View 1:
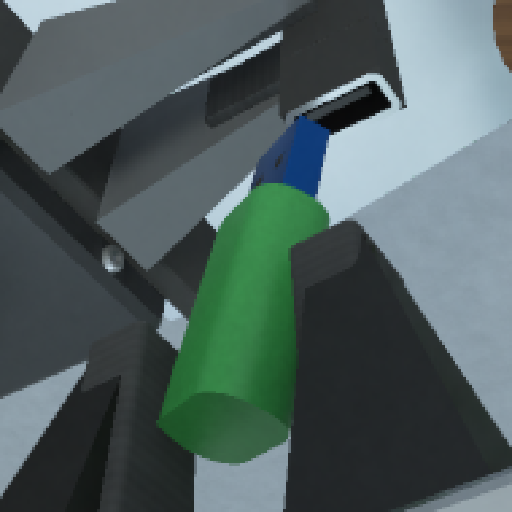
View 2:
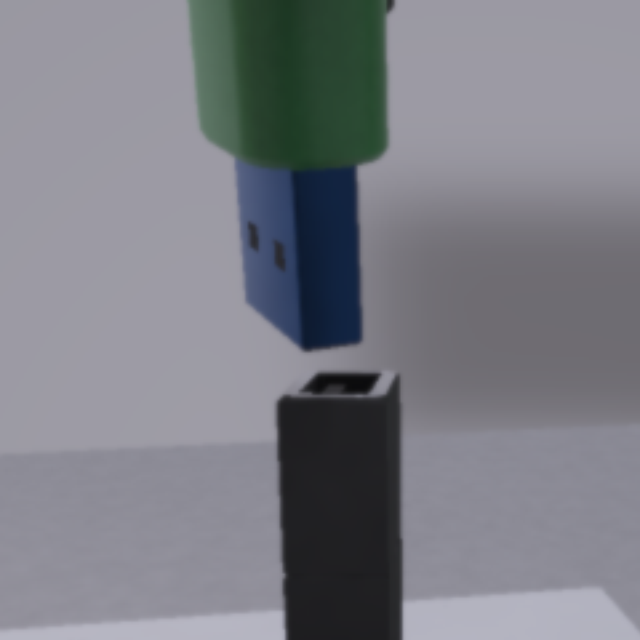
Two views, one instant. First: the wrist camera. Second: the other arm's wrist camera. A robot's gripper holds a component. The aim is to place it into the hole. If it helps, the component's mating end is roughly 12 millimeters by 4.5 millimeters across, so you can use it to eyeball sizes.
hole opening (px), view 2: [342, 383]
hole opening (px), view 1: [341, 112]

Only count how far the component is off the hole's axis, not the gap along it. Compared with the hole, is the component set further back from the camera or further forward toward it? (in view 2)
Further forward
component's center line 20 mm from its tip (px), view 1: [258, 281]

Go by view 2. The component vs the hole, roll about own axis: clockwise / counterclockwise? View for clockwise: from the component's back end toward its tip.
counterclockwise

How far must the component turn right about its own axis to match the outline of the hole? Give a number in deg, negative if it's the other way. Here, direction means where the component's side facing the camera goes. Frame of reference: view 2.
-28
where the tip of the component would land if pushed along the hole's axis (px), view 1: [293, 121]
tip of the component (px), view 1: [292, 145]
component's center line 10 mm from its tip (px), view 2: [294, 177]
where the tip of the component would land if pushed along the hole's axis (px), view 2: [304, 394]
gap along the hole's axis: 5.0 mm

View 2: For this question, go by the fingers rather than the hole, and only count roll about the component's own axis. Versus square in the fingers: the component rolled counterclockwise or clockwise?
counterclockwise
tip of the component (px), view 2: [302, 323]

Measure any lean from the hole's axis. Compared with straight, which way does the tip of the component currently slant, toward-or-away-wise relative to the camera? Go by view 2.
Away from the camera

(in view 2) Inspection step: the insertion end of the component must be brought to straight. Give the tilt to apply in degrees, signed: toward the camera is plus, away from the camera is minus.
13°
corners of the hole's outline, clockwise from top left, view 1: [291, 118], [374, 78], [393, 106], [311, 143]
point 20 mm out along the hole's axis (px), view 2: [335, 101]
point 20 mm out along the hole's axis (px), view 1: [351, 225]

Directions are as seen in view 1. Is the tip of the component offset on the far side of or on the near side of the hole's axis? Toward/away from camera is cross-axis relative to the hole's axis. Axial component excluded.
far side

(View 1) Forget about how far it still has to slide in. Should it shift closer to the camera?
Yes
